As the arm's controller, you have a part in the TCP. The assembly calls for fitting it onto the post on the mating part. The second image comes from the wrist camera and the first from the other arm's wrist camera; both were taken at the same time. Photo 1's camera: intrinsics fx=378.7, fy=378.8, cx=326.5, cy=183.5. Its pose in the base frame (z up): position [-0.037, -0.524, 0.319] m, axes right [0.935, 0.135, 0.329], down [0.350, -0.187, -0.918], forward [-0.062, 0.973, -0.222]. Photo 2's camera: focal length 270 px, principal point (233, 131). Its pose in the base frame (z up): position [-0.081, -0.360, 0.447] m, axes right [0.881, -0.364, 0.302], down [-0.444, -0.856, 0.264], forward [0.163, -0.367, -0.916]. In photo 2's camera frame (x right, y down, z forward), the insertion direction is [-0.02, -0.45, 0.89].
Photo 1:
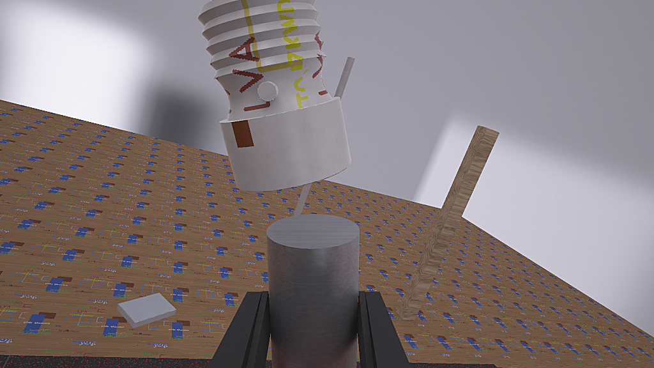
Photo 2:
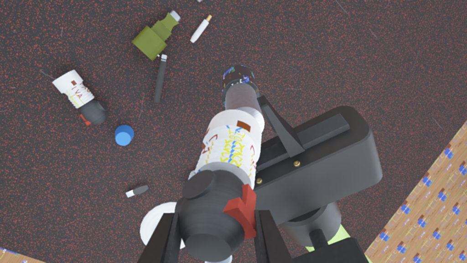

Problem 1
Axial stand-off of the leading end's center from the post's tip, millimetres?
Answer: 15 mm
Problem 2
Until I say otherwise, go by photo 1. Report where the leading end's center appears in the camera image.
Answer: (294, 172)
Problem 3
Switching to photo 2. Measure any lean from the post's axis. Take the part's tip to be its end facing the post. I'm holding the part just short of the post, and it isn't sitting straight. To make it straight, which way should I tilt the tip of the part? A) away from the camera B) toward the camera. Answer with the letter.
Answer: A
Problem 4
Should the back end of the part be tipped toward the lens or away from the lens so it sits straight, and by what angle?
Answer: Toward the lens, 5°
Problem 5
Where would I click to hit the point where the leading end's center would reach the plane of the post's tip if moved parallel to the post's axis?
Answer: (234, 122)
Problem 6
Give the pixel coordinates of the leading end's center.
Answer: (234, 132)
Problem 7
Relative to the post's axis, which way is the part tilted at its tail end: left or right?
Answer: Left
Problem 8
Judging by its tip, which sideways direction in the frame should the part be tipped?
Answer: Left
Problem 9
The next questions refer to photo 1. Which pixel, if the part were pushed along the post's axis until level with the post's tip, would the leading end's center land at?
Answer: (295, 222)
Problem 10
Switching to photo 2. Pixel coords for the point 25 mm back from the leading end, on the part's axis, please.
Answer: (228, 158)
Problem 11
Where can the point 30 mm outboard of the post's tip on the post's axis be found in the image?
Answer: (248, 147)
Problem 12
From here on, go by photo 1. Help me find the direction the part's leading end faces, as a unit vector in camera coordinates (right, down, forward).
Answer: [0.19, 0.94, 0.27]
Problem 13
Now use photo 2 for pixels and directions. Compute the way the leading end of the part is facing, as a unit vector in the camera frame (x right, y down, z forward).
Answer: [0.13, -0.54, 0.83]
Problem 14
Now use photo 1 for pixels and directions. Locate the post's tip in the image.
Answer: (313, 229)
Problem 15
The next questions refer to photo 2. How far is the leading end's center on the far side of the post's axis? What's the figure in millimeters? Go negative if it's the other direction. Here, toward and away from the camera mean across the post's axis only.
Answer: -3
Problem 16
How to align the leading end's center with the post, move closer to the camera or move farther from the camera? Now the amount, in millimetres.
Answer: 3 mm farther
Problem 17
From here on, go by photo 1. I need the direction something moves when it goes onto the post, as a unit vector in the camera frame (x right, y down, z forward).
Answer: [0.00, 0.97, 0.25]
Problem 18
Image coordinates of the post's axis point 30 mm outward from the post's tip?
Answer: (312, 120)
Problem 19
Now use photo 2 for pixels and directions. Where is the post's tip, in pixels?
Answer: (244, 124)
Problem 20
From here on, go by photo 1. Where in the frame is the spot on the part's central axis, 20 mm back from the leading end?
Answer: (278, 100)
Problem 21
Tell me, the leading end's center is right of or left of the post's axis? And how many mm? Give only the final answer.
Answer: 5 mm left
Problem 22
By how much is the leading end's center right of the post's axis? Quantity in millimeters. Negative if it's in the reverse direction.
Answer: -5
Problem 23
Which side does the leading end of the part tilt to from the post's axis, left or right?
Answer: Right
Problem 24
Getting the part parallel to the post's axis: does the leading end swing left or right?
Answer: Left
